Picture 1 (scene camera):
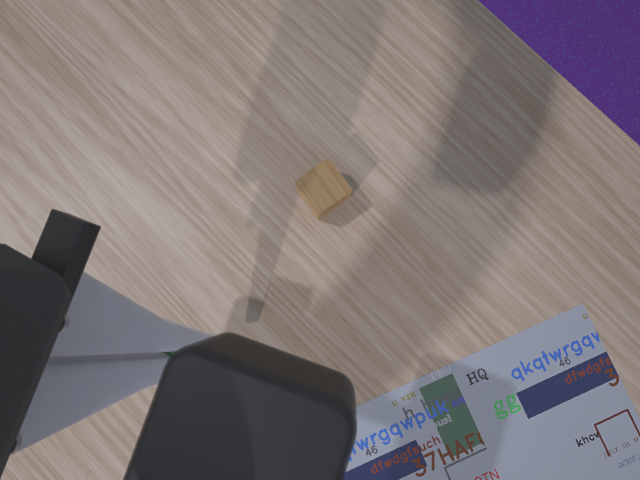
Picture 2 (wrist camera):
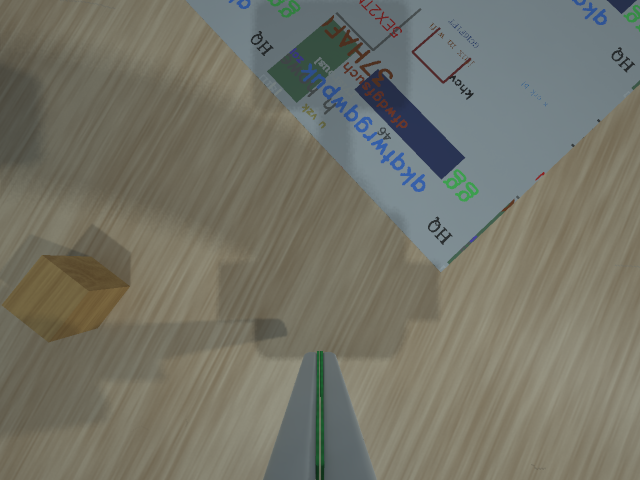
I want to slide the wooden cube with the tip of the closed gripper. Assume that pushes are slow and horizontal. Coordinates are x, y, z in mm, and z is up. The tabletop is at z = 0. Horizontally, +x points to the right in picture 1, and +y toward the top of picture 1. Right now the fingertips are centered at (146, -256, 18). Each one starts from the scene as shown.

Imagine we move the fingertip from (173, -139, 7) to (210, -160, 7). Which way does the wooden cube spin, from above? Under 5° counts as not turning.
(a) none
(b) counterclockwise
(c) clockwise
c

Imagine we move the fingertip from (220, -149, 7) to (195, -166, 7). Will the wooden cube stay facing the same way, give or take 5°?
No.

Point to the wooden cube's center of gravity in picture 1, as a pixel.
(323, 190)

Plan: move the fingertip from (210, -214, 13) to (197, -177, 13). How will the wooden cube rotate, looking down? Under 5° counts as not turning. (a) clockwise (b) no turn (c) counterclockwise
a

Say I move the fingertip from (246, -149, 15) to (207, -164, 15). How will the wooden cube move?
It slides along with almost no turn.

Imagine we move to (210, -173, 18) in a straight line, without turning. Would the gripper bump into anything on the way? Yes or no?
Yes

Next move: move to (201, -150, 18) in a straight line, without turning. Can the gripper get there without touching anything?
No.

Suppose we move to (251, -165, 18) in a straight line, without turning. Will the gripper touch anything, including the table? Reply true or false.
false

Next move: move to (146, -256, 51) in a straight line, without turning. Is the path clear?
Yes.
